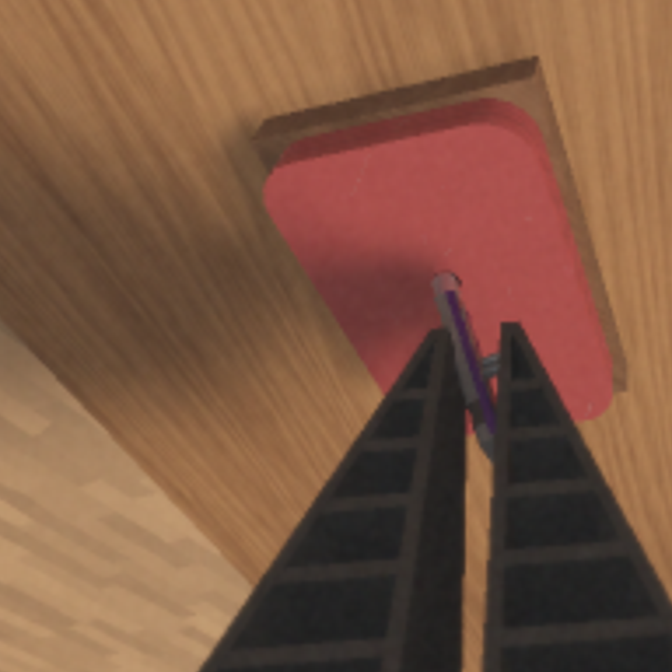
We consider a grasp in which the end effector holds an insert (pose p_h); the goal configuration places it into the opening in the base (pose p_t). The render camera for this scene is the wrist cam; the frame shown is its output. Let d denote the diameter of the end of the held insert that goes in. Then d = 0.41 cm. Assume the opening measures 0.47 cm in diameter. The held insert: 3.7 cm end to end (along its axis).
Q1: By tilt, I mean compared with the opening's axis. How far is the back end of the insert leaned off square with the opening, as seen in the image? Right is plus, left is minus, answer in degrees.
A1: 22.4°

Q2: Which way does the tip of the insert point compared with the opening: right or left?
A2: Left

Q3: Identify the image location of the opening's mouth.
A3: (447, 281)

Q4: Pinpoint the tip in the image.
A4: (444, 281)

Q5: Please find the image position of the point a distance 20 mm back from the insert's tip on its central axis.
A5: (470, 364)

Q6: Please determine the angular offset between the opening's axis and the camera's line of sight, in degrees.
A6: 41.4

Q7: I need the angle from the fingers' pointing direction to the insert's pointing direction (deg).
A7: 15.9

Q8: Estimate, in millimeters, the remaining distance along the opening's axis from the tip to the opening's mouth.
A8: 1.6 mm

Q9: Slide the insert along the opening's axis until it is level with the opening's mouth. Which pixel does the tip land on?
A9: (445, 276)
